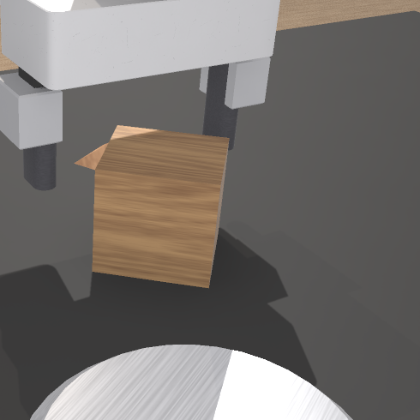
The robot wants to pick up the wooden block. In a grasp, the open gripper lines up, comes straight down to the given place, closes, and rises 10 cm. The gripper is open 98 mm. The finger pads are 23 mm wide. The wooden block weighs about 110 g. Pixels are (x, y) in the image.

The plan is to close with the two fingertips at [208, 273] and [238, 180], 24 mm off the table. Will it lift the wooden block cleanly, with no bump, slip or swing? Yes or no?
Yes
